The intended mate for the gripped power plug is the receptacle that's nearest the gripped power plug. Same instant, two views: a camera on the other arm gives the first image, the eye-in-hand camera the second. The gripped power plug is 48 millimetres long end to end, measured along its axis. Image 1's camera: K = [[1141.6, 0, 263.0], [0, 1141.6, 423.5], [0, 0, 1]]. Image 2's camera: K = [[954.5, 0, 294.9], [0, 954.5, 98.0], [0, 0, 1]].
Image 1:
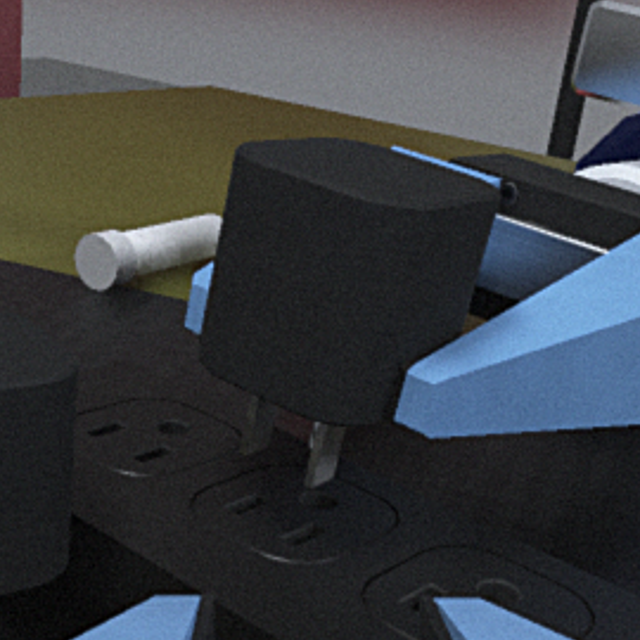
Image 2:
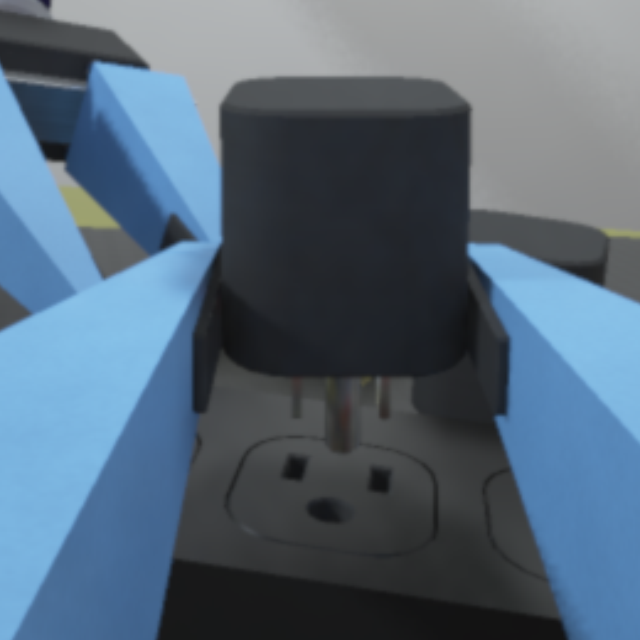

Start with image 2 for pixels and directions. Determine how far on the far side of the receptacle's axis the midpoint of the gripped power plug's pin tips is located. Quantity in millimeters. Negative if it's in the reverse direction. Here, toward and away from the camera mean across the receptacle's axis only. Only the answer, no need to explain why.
-0.1
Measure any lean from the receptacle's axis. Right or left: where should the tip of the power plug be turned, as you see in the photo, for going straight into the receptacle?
left
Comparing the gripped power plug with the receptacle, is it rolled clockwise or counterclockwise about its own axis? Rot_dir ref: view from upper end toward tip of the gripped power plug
Counterclockwise
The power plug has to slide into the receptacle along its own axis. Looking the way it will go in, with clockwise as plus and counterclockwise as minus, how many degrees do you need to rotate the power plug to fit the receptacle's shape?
+7°
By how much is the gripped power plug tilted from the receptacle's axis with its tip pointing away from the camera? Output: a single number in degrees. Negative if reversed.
3
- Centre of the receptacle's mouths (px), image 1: (296, 509)
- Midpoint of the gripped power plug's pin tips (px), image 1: (302, 458)
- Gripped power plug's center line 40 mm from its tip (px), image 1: (359, 221)
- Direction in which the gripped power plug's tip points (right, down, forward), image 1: [-0.20, 0.89, 0.40]
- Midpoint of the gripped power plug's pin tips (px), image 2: (341, 426)
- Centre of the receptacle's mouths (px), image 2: (334, 489)
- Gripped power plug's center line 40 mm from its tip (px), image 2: (342, 150)
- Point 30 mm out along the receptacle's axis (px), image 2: (352, 285)
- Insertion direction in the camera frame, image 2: [-0.08, 0.99, 0.09]
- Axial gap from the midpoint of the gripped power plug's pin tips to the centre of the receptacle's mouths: 9.4 mm
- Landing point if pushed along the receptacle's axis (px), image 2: (335, 489)
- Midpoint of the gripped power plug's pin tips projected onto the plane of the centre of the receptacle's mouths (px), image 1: (295, 509)
